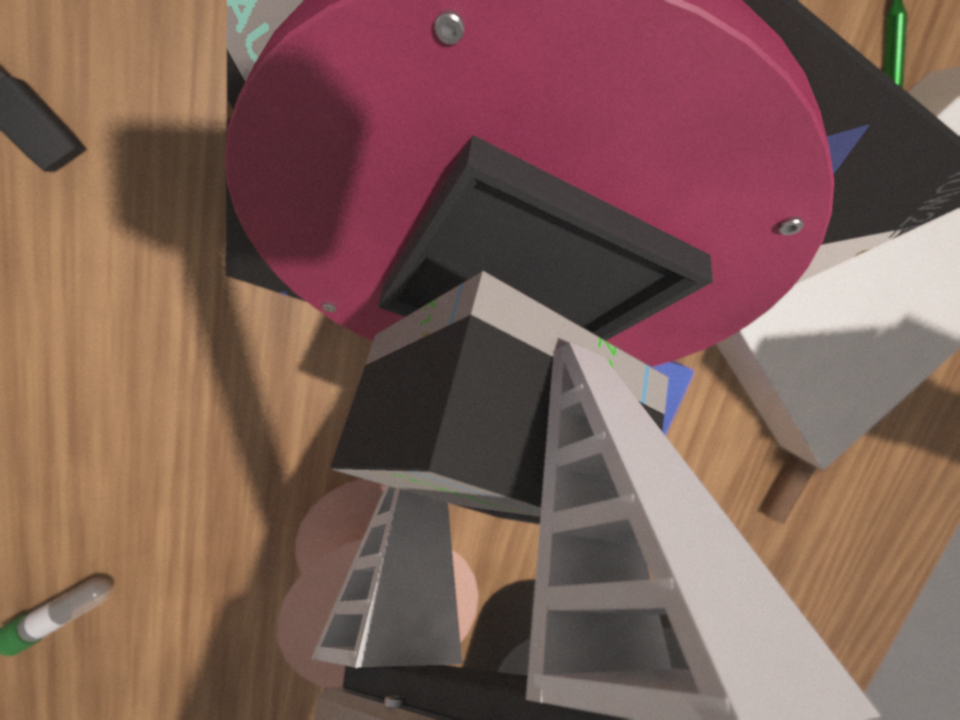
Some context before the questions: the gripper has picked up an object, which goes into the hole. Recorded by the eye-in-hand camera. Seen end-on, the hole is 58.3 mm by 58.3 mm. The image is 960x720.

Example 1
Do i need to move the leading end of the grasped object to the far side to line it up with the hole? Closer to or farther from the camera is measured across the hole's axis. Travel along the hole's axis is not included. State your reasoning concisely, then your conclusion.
Leading end at x=510, y=353, hole at x=525, y=296
Gap along the axis ≈ 16.0 mm
Pushed straight in, it lands at x=515, y=302
Its miss has a component of 7.3 px to the far side
Scale that way ≈ 1.92 px/mm
Offset = 7.3 / 1.92 = 3.8 mm
So: no

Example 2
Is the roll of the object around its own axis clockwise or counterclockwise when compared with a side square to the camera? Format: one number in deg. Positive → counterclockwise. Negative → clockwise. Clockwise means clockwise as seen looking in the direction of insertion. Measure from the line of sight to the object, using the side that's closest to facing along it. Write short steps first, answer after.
Across its leading end, its midline runs from x=418, y=307 to x=585, y=390
Square to the camera, that would run from x=408, y=329 to x=615, y=377
So it's rolled about 32° clockwise
So: -32

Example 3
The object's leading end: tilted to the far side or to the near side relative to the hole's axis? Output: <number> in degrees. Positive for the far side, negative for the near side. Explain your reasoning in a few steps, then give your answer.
If it were straight, the object would be seen about 64° from end-on
It's seen about 68° from end-on
Its tail end leans 68 - 64 = 4° to the far side, so its leading end points to the near side
So: -4

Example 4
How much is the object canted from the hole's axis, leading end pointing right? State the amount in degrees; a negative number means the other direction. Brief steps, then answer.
Leading end at x=510, y=353
30 mm back along its center line: x=485, y=461
If it were straight, that would be at x=498, y=462
The difference has a component of 13.6 px left
At about 4.05 px/mm, that's 13.6 / 4.05 = 3.4 mm
Its tail end leans asin(3.4 / 30) = 7° that way, so its leading end points right
So: 7

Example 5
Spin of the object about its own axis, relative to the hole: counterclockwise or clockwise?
clockwise

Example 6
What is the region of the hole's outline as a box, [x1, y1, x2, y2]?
[394, 187, 686, 360]

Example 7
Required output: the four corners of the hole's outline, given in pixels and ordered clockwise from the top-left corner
x=477, y=187, x=686, y=284, x=553, y=360, x=394, y=306

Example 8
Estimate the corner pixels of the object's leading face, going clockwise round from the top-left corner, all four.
x=375, y=333, x=483, y=269, x=668, y=375, x=525, y=400

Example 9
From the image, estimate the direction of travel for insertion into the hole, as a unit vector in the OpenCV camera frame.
[0.12, -0.90, 0.42]

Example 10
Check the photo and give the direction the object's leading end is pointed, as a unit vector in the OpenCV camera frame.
[0.23, -0.91, 0.35]
